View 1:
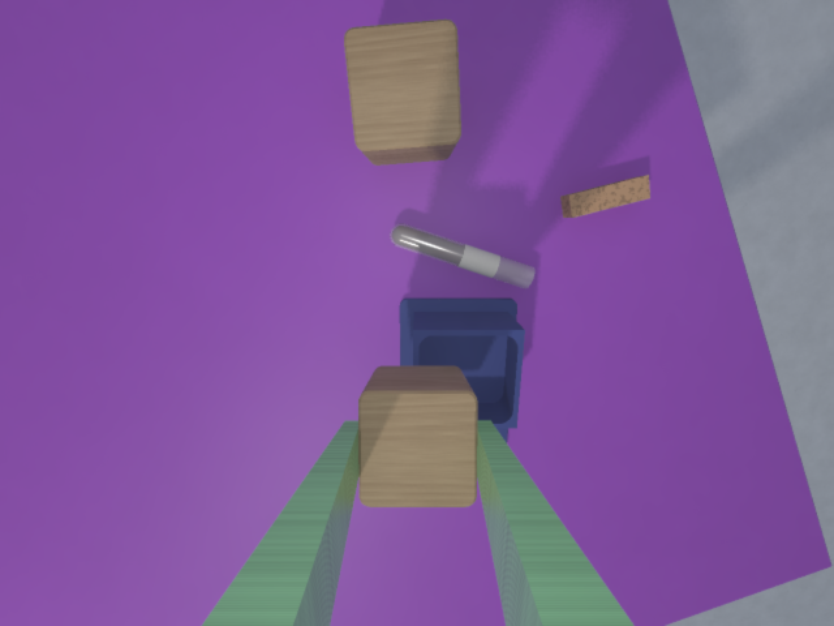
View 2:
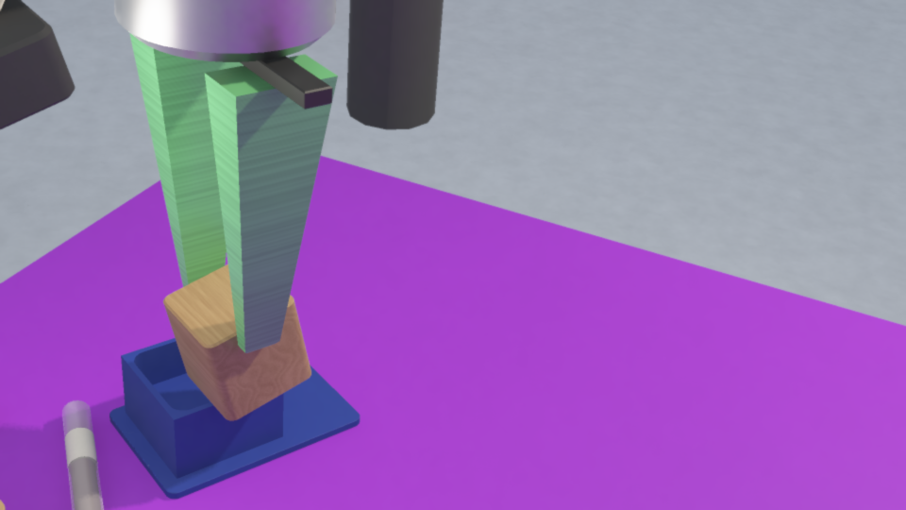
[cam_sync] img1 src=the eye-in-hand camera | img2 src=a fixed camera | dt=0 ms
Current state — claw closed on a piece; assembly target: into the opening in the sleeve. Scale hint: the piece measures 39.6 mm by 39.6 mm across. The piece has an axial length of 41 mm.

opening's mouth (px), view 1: [467, 381]
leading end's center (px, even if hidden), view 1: [417, 409]
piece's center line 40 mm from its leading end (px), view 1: [417, 448]
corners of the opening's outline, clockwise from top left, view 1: [418, 335], [519, 335], [512, 424], [418, 424]
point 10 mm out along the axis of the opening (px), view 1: [470, 392]
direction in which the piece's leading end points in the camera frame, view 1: [0.00, -0.04, 1.00]
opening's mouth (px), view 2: [201, 367]
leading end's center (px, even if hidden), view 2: [249, 374]
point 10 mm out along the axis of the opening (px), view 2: [201, 348]
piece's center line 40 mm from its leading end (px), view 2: [228, 301]
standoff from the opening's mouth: 7.3 mm
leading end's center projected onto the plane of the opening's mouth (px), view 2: [249, 388]
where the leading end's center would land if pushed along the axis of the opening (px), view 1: [417, 400]
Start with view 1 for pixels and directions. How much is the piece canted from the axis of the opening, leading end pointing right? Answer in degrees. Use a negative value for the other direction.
-2
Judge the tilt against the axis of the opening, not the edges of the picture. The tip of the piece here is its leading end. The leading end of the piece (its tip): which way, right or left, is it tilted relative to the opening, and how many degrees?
Left, 2°
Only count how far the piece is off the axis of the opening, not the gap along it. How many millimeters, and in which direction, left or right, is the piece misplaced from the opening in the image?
23.9 mm, left
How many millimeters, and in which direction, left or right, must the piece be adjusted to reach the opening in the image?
23.9 mm, right
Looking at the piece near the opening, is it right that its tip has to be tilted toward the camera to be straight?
Yes
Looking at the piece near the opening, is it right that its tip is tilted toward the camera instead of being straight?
No
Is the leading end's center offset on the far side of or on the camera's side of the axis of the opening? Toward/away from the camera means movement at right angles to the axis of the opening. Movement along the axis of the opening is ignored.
far side
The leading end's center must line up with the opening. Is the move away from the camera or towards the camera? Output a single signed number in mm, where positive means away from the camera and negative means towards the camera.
-6.7
